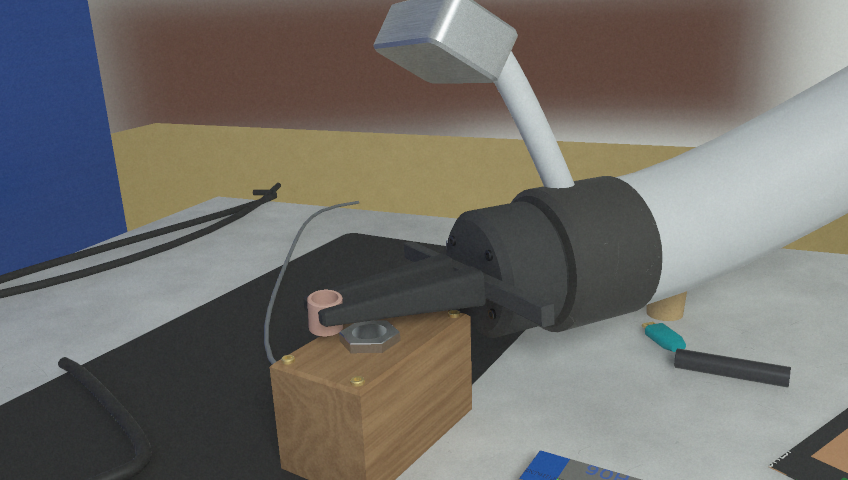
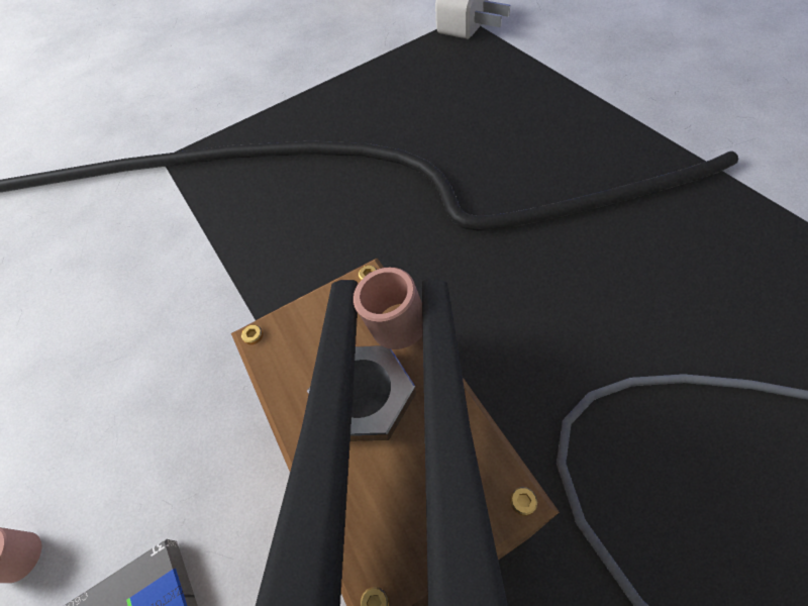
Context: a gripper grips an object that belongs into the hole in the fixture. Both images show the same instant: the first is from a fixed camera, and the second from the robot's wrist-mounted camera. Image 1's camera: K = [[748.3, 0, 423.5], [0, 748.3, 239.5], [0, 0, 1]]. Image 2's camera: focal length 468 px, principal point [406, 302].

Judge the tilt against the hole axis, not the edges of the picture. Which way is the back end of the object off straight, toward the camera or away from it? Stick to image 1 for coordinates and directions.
Toward the camera, by 7°.

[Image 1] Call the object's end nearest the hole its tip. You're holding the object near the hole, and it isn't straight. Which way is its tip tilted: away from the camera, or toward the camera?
away

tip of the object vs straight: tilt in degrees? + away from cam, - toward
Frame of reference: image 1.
+7°

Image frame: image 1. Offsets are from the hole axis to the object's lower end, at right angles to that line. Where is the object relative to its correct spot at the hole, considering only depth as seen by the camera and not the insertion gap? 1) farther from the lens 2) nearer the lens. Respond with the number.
1

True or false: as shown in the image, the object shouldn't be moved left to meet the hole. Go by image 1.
True

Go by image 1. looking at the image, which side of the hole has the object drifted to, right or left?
left

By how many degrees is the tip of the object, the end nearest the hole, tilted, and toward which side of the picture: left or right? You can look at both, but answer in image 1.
3° to the left

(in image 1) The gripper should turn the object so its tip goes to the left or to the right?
So the tip goes to the right.

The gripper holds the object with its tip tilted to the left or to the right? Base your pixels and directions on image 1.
The tip is tilted to the left.
